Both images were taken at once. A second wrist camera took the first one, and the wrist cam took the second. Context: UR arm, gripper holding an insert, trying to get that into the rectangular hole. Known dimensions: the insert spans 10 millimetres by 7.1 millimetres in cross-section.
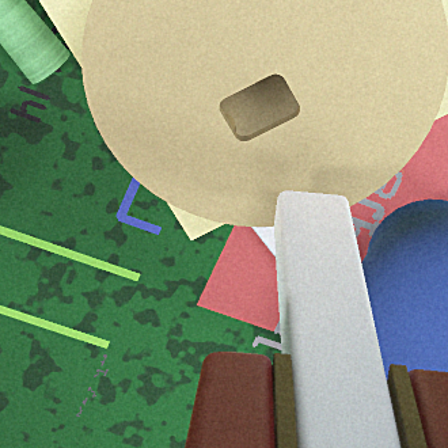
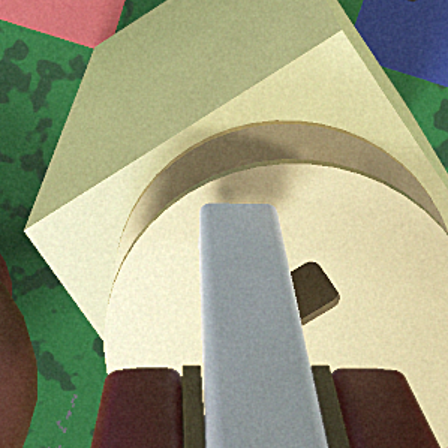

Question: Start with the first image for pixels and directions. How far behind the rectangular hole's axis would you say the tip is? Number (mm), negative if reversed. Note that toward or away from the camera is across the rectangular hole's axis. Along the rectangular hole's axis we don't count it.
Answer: 14
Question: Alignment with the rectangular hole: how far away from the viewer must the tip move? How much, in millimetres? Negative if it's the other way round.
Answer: -14
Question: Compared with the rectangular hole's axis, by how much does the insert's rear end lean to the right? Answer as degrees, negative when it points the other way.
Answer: -1
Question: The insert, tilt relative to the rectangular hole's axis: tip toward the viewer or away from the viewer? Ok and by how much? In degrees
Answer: 0 degrees
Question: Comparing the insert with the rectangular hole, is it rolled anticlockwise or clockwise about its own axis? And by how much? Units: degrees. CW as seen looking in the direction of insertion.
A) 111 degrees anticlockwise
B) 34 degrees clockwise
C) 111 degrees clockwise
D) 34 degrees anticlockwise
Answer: B
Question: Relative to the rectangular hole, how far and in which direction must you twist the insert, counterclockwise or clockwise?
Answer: Twist it 34° counterclockwise.
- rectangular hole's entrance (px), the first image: (259, 108)
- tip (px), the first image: (311, 215)
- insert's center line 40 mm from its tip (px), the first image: (341, 436)
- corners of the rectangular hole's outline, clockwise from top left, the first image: (215, 103), (279, 70), (303, 113), (240, 145)
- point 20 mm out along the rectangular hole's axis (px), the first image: (266, 178)
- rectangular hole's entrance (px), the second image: (297, 298)
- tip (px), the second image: (238, 229)
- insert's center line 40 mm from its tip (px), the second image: (262, 430)
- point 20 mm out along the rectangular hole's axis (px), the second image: (312, 387)
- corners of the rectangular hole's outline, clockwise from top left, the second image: (249, 296), (314, 257), (344, 301), (279, 339)
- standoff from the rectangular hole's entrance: 6 mm
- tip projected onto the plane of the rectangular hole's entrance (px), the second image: (236, 208)
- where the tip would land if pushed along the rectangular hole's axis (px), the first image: (306, 192)
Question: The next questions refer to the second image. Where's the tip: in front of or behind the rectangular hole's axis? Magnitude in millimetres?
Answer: in front, 14 mm
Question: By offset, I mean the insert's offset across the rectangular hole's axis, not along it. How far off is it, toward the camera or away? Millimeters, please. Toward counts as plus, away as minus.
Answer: +14 mm
